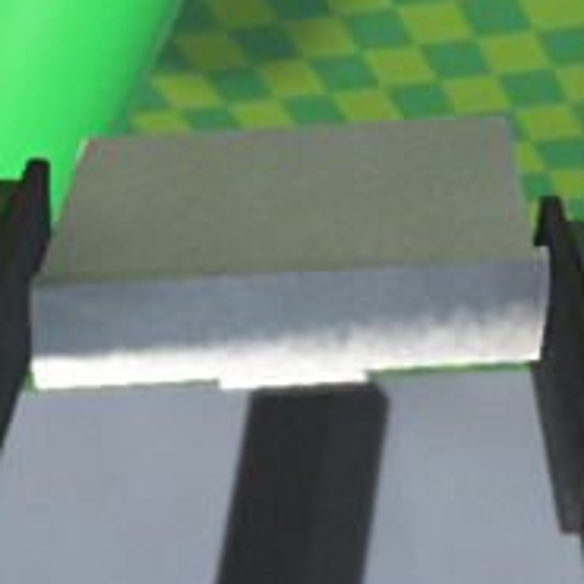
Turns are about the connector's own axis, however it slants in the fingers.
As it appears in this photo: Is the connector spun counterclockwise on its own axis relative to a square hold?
yes

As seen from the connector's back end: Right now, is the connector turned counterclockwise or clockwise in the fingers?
counterclockwise

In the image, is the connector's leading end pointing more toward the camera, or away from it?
away

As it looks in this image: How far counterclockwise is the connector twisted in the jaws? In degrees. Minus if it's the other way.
8
